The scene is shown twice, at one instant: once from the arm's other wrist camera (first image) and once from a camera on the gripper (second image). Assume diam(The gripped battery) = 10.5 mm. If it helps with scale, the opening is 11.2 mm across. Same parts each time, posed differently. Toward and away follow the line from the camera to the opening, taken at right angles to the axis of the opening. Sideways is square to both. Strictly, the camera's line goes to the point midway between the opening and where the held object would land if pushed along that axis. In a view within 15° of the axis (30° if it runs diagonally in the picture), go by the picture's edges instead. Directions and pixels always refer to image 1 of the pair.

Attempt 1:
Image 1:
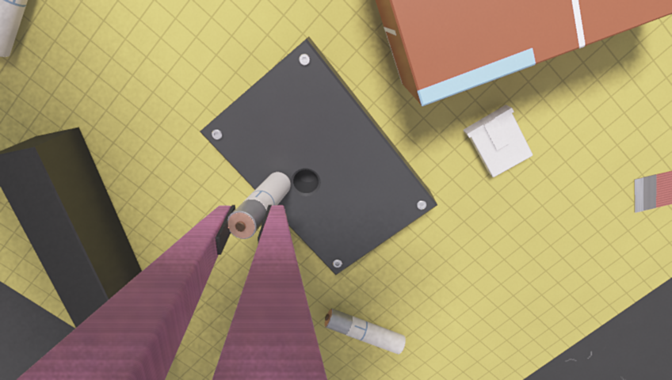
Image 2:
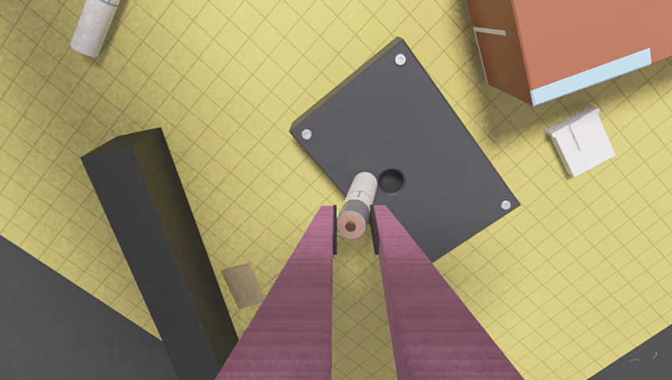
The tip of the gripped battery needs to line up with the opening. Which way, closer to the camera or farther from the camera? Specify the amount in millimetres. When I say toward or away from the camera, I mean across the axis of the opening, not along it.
3.0 mm closer

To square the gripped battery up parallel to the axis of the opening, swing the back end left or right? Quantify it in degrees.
10.1 degrees right
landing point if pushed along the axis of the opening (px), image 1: (279, 182)

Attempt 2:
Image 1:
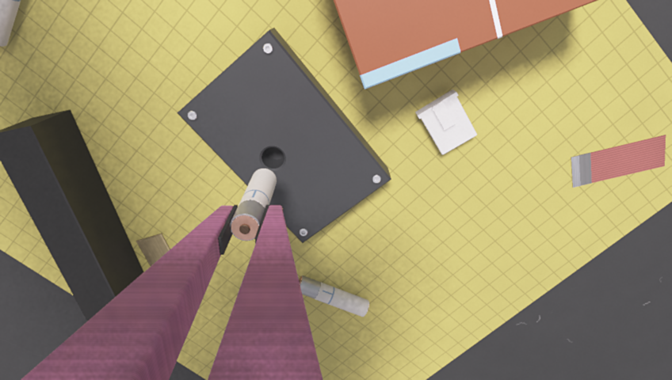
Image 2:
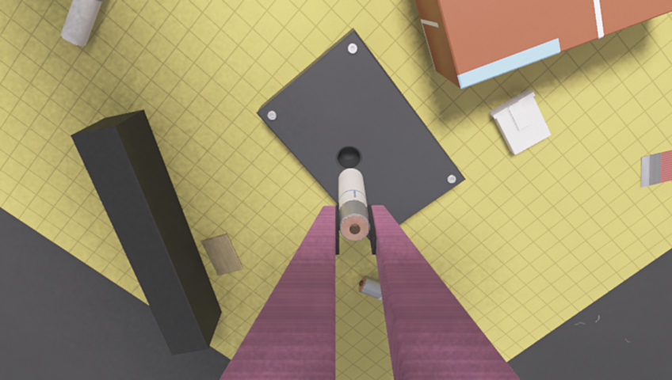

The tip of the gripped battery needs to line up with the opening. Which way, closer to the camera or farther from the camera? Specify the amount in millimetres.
0.0 mm

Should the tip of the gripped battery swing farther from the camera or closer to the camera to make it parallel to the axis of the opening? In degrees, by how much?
0.0 degrees

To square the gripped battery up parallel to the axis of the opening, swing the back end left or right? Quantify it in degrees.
0.0 degrees
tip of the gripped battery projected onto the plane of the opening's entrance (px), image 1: (272, 158)
